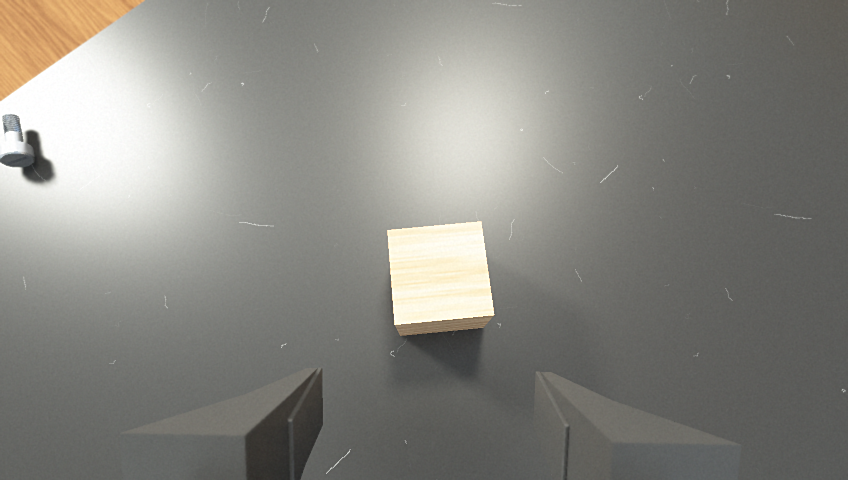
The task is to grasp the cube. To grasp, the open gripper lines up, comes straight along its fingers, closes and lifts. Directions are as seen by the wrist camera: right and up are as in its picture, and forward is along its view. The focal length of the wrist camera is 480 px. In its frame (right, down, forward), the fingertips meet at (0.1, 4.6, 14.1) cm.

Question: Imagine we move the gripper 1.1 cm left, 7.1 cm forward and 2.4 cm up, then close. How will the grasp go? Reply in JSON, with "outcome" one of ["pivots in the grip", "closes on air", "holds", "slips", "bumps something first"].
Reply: {"outcome": "bumps something first"}
